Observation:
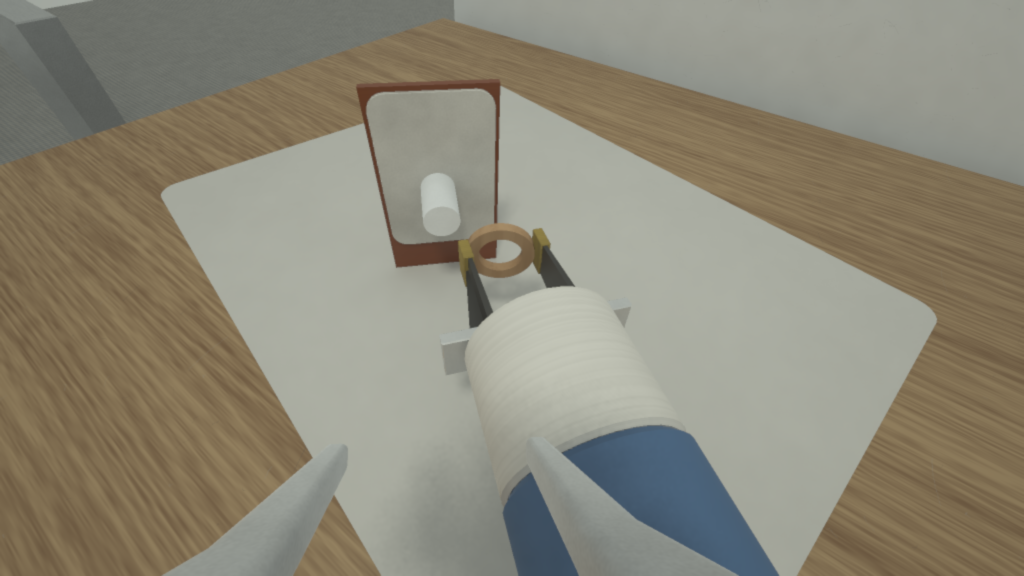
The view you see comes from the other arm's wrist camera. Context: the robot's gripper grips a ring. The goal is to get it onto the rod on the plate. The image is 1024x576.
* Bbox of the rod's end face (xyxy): [423, 206, 460, 236]
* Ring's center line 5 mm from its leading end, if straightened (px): (501, 254)
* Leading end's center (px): (500, 248)
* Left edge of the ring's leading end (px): (466, 250)
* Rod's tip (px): (441, 221)
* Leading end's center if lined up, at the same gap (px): (445, 247)
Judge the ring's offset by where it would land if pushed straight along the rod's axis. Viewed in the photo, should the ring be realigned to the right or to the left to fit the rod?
Left
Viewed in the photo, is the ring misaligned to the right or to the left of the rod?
Right
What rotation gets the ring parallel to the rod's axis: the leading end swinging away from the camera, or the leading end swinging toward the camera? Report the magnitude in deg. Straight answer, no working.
Away, 2.8°
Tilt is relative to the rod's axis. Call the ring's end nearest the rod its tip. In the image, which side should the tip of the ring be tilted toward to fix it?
Left
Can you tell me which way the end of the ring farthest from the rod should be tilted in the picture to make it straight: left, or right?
Right
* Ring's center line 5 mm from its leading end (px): (500, 254)
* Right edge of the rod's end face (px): (460, 218)
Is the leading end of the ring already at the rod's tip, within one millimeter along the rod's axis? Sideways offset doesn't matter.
No
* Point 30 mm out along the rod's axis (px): (446, 256)
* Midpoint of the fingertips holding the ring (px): (500, 248)
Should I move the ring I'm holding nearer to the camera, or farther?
I should move it nearer.
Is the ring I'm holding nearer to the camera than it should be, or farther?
It's farther than it should be.
